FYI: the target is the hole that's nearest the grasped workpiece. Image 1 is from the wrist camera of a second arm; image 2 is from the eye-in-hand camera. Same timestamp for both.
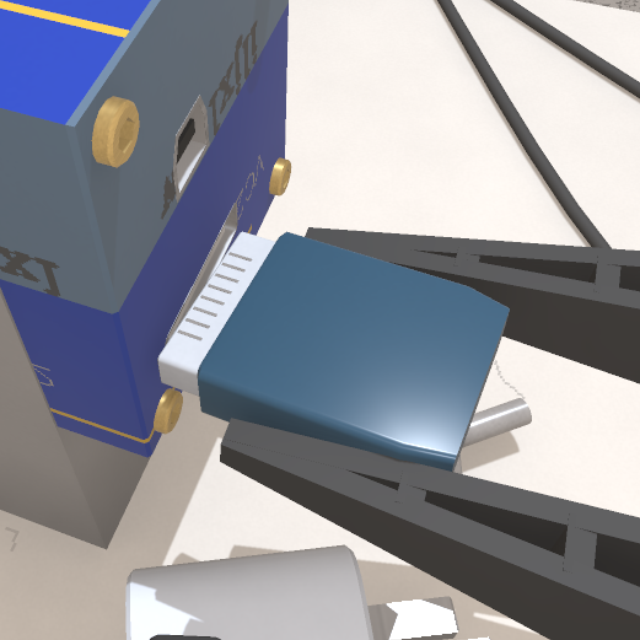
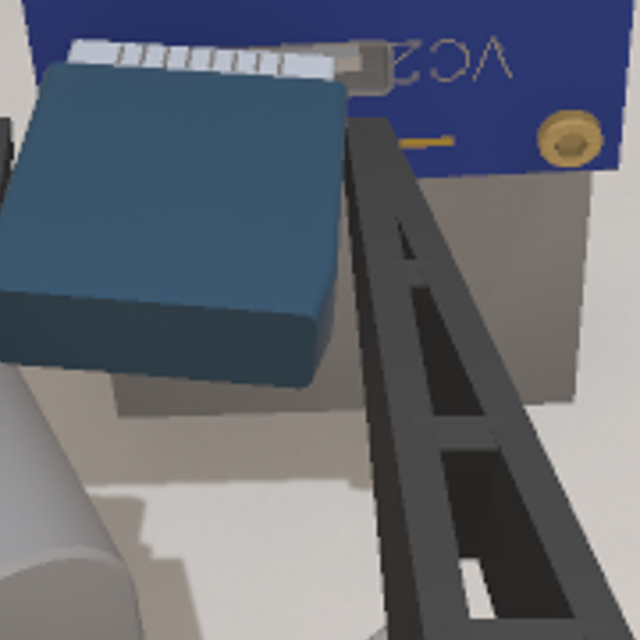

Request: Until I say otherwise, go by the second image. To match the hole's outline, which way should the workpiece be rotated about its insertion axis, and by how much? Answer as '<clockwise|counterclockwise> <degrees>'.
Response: counterclockwise 5
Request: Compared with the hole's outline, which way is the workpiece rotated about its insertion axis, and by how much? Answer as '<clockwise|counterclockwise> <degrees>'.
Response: clockwise 5
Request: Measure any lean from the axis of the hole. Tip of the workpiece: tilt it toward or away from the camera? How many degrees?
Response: Toward, 3°
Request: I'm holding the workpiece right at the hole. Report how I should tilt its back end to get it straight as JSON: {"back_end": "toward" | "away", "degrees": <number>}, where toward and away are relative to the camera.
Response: {"back_end": "away", "degrees": 3}
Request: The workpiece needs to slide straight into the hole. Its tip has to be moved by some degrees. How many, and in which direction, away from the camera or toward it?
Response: 3 degrees, toward the camera.
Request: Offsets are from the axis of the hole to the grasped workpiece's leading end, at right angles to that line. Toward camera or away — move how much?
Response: 2 mm away from the camera.
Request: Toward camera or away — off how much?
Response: 2 mm toward the camera.
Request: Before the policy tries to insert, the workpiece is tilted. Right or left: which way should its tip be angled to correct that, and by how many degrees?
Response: Left, 4 degrees
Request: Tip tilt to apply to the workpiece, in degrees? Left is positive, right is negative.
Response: +4°
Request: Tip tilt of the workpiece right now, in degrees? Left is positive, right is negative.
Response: -4°
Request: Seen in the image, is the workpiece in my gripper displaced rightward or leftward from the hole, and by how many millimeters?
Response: Leftward, 5 mm
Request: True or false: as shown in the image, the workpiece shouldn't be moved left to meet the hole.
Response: True
